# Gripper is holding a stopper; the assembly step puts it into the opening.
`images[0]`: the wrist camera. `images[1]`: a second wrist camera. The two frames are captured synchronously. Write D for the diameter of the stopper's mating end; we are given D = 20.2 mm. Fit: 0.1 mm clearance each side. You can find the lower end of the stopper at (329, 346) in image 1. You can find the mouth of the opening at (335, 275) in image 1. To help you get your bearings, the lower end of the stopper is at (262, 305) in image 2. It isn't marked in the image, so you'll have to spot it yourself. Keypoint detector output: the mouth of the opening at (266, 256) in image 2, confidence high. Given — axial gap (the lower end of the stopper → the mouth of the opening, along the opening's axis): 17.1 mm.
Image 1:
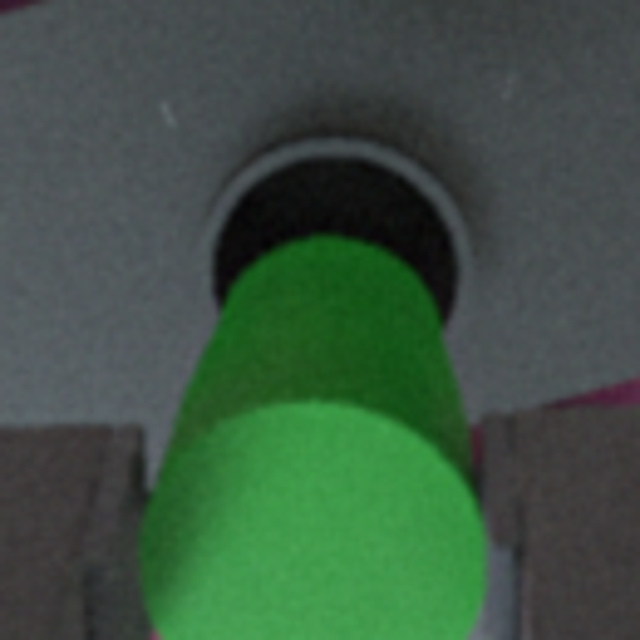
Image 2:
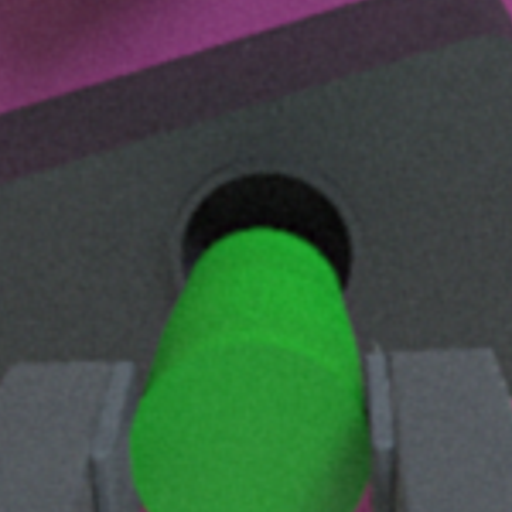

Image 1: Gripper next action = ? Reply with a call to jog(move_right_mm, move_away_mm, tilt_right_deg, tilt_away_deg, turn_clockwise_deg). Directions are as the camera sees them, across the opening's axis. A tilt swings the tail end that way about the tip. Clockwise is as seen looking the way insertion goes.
jog(0.0, 0.0, 0, 0, 0)
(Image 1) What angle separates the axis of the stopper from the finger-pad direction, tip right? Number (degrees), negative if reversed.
0
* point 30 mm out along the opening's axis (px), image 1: (324, 408)
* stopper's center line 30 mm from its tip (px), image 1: (317, 505)
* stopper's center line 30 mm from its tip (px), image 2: (253, 414)
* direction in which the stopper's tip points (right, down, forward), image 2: [-0.01, -0.41, 0.91]
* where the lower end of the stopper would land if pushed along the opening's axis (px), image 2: (266, 256)
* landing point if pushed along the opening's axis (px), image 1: (335, 275)
